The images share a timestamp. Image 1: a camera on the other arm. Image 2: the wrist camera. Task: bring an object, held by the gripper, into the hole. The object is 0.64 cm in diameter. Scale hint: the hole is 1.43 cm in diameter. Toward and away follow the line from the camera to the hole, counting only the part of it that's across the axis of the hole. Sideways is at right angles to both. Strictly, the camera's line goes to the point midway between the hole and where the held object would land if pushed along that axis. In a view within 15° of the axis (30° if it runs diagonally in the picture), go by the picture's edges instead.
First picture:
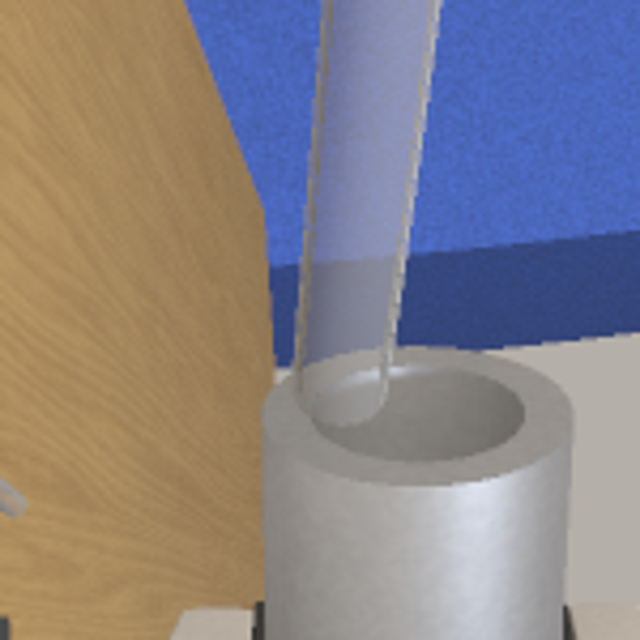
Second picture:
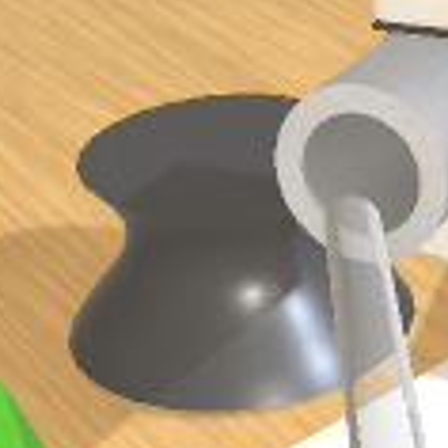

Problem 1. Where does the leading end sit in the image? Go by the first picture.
(339, 387)
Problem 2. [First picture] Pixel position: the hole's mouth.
(417, 411)
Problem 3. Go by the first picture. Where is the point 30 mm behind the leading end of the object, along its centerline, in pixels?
(374, 64)
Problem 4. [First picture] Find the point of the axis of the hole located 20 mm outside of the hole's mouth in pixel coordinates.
(421, 133)
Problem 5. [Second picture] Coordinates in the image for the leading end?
(352, 222)
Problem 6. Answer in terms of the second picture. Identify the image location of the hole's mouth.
(360, 175)
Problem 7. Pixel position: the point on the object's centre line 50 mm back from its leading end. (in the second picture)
(380, 402)
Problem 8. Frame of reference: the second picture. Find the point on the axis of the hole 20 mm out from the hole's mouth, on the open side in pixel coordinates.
(284, 241)
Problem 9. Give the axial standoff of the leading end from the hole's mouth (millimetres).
2 mm
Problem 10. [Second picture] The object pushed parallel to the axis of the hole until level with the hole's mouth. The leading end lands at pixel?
(357, 218)
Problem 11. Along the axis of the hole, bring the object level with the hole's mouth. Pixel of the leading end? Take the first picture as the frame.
(339, 407)
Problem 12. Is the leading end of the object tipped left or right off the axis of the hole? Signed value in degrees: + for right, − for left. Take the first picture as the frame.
-4
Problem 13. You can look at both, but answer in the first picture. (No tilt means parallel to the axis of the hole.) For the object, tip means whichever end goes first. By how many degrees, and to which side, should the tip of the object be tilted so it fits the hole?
4° to the right
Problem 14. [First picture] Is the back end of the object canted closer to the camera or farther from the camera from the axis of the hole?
Closer
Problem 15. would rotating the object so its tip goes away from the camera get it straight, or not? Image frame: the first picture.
no
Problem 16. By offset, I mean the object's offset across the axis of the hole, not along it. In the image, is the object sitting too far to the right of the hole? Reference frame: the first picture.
No
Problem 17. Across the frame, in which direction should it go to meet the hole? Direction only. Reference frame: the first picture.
right
